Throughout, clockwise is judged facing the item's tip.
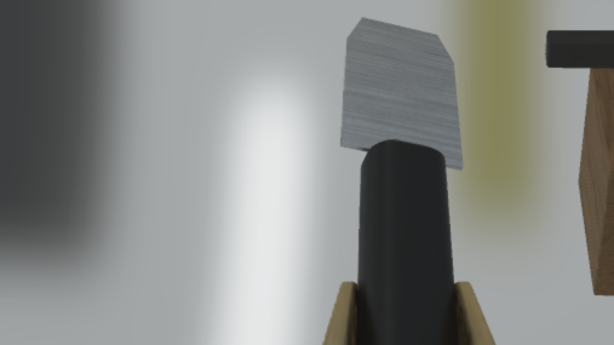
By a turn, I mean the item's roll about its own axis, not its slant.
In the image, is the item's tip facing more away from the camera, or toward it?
away

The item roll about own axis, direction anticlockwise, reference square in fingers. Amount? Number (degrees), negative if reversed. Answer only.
18
